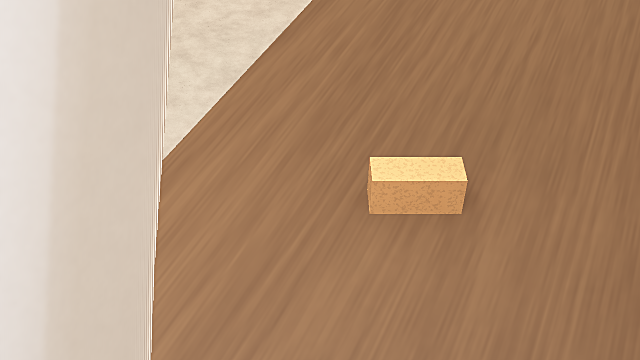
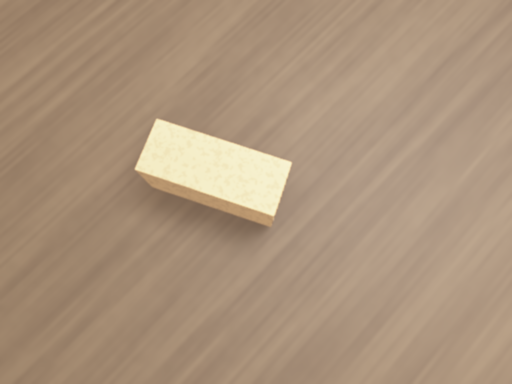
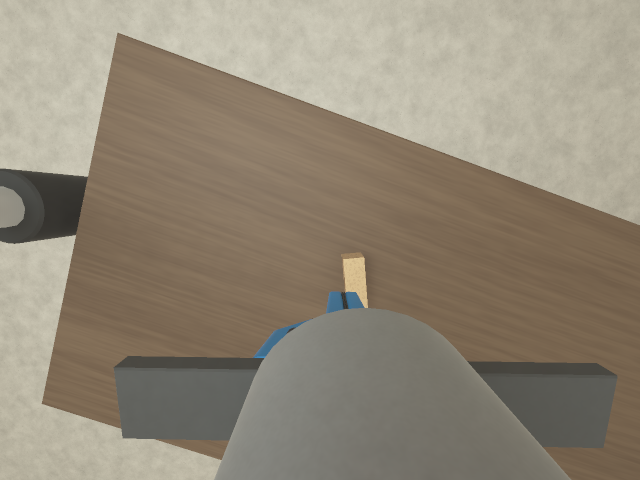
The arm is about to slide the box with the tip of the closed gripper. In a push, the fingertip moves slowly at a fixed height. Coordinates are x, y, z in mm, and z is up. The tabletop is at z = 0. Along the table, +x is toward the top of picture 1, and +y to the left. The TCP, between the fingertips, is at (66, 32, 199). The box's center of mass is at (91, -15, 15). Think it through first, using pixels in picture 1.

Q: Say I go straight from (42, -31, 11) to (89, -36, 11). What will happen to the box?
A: Center of mass: (415, 185)
Path: (448, 241) to (446, 191)
Looking along the push, its line passes 21 mm right of the center of mass.
Pushing on the right turns it counterclockwise.
Answer: It slides, and turns counterclockwise by about 30° (seen from above).
